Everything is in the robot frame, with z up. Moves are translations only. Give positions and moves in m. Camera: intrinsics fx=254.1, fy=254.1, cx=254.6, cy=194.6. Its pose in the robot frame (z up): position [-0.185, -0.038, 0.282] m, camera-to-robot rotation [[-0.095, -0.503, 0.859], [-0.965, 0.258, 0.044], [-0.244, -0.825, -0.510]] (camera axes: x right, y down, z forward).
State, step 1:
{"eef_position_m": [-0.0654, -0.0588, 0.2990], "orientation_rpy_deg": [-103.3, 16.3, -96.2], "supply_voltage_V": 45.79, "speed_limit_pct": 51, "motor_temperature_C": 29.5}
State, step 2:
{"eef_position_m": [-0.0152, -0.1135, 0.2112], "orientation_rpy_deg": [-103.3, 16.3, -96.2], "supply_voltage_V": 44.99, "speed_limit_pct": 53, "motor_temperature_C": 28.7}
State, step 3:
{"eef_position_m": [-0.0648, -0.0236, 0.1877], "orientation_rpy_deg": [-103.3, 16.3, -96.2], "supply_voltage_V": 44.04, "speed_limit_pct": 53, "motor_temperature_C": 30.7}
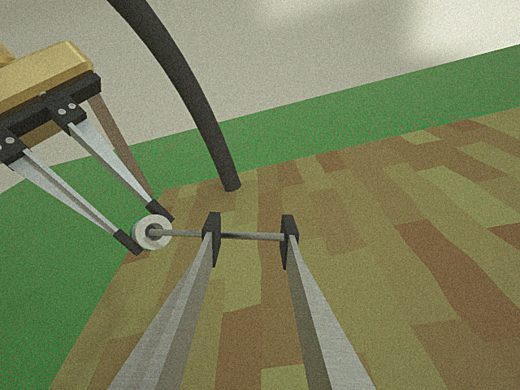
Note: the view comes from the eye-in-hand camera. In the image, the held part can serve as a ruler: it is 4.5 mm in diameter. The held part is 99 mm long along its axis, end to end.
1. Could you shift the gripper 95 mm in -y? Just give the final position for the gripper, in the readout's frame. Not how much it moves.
[-0.0648, -0.1186, 0.1877]
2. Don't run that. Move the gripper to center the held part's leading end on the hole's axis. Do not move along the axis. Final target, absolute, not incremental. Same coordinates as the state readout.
[-0.0631, -0.0270, 0.1861]
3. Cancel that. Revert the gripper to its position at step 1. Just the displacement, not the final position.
[-0.0006, -0.0352, 0.1113]
